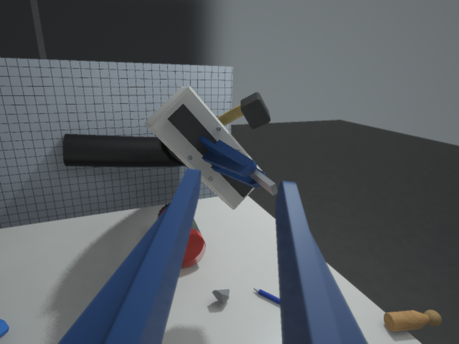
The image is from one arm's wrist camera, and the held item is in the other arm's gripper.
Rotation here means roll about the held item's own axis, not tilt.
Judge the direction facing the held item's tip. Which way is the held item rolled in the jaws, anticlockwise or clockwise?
clockwise
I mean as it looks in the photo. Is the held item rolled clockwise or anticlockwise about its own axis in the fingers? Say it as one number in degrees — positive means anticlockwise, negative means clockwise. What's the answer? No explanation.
-19
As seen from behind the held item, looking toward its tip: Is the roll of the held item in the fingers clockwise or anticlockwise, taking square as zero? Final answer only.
anticlockwise
